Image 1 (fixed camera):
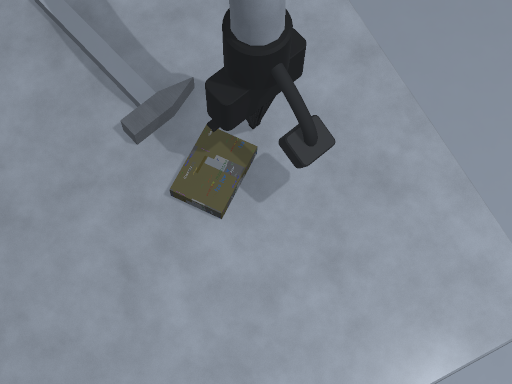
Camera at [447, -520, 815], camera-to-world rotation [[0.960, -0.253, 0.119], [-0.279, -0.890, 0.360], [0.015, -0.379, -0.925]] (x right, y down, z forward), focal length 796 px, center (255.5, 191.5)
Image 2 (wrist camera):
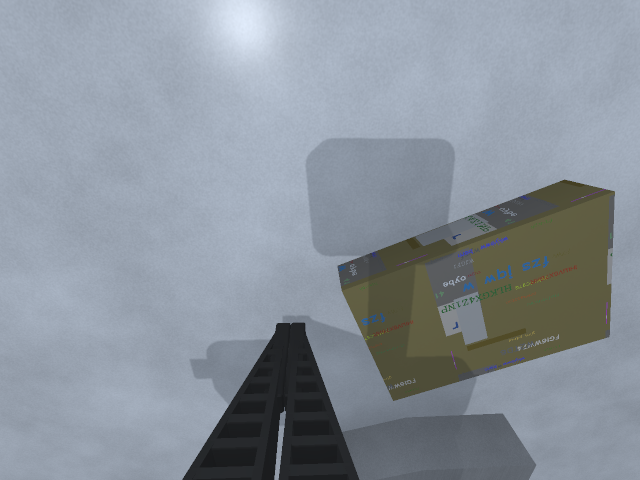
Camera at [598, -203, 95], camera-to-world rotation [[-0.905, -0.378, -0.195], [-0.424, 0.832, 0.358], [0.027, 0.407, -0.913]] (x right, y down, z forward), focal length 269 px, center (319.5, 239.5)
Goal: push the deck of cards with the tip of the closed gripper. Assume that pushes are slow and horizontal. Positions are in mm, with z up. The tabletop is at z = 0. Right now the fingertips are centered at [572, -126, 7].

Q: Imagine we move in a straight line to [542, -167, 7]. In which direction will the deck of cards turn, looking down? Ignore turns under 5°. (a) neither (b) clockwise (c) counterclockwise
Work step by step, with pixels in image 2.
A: The push goes from [291, 329] to [404, 278].
In image 2, it goes mostly right.
The center of mass is at [470, 300].
The push's line passes above the center of mass.
Pushing right, above the center of mass, turns it clockwise.
Answer: b

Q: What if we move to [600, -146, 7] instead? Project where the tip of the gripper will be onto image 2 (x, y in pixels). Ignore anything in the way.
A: [244, 267]
